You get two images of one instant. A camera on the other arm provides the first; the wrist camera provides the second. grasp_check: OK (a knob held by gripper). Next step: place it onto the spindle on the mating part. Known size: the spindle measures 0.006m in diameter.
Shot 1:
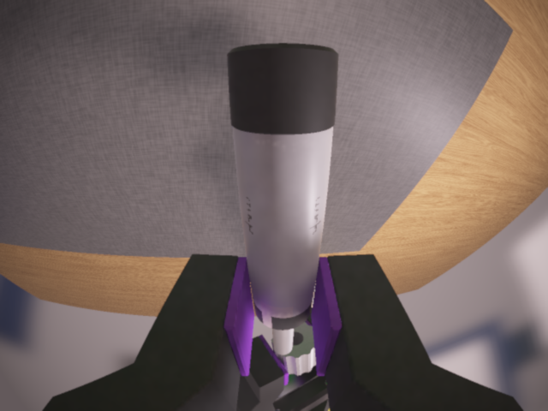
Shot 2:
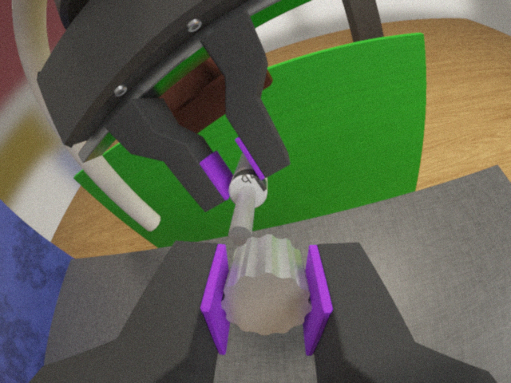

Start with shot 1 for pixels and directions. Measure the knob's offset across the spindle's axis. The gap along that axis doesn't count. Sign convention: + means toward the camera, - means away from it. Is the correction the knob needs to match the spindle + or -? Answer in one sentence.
The correction is +.
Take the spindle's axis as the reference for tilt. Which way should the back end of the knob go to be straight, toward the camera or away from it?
Away from the camera, by 9°.
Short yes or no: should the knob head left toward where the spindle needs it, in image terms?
Yes
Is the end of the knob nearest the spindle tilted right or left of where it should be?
left
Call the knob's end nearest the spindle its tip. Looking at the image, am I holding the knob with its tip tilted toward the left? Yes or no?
Yes
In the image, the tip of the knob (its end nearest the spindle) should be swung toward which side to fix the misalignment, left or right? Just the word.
right
